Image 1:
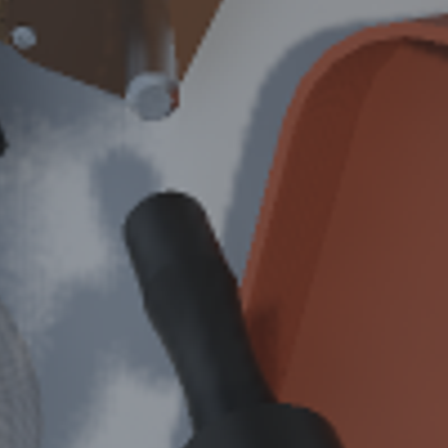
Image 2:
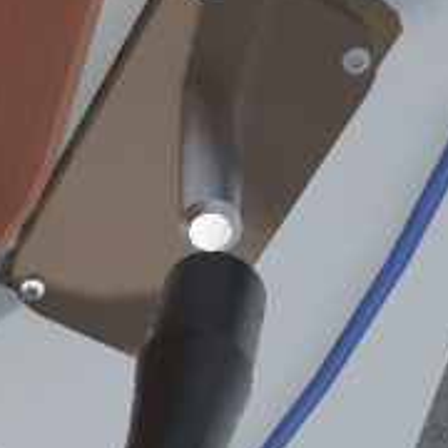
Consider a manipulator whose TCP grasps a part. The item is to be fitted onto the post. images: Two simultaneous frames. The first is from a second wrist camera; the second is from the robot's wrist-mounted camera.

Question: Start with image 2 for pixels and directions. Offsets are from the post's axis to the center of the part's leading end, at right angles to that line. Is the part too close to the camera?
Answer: Yes.
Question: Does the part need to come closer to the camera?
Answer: No.
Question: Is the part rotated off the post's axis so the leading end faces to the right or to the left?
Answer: right
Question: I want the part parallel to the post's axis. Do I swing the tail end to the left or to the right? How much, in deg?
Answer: 8.4 degrees right
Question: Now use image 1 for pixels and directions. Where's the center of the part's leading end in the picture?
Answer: [165, 227]
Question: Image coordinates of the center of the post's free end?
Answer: [153, 101]
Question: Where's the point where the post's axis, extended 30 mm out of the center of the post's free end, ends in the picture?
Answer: [162, 194]
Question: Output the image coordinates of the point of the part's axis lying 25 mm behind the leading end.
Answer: [199, 319]
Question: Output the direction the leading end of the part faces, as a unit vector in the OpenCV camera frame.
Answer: [-0.26, -0.59, 0.77]
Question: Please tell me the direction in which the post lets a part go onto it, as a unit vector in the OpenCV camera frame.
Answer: [-0.12, -0.61, 0.78]
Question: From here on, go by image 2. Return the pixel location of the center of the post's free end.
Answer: [210, 232]
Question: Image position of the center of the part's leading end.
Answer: [214, 295]
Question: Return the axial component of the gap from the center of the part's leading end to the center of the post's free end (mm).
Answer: 29
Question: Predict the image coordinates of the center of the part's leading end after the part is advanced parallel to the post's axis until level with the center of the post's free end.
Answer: [211, 191]
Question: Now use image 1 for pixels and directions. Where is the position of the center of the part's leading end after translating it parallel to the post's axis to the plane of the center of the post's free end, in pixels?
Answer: [156, 136]
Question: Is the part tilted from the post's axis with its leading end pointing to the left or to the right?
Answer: left
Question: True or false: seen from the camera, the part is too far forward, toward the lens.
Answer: False
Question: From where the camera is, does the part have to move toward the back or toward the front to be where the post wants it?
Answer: front
